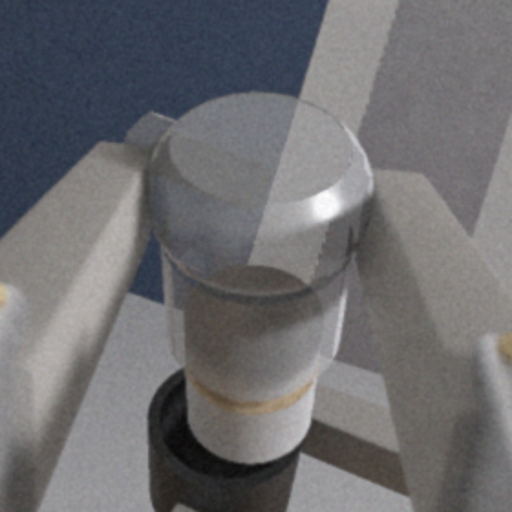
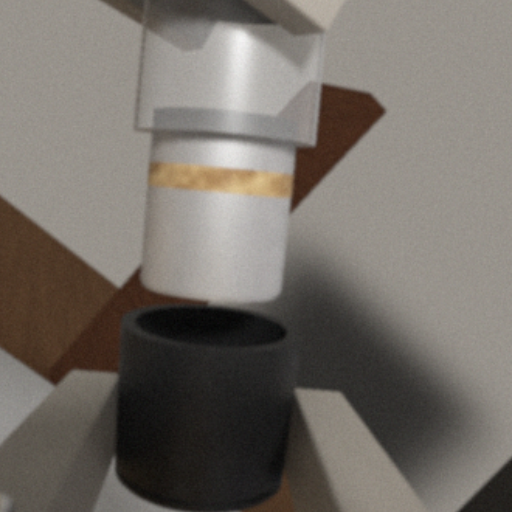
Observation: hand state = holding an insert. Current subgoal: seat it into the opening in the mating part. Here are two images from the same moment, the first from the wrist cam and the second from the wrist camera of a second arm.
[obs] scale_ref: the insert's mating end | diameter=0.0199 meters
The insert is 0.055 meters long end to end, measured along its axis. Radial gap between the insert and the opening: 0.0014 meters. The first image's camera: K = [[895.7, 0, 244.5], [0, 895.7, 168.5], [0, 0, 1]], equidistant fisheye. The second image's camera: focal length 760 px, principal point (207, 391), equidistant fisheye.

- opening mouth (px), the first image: (226, 420)
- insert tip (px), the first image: (249, 414)
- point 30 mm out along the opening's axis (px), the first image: (237, 307)
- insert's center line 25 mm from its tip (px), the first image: (254, 312)
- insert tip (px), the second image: (210, 289)
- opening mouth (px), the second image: (211, 325)
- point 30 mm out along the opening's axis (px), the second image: (229, 121)
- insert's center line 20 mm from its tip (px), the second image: (223, 147)
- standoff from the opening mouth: 6.3 mm
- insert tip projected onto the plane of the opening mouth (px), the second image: (206, 332)
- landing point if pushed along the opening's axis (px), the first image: (246, 434)
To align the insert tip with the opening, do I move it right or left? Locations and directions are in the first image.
left
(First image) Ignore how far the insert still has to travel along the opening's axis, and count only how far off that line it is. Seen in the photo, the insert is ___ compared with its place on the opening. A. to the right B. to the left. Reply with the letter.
A
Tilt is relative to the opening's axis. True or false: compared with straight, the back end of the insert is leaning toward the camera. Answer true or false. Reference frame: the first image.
false
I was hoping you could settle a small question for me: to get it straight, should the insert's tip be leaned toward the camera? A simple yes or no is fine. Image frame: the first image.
No
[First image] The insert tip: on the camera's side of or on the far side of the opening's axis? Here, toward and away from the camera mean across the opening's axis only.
camera's side
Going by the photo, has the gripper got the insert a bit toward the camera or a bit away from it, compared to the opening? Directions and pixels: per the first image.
A bit toward the camera, 2.3 mm.
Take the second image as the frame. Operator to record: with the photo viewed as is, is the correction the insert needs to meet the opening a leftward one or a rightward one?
Rightward
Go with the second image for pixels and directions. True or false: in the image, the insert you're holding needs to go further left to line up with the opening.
False
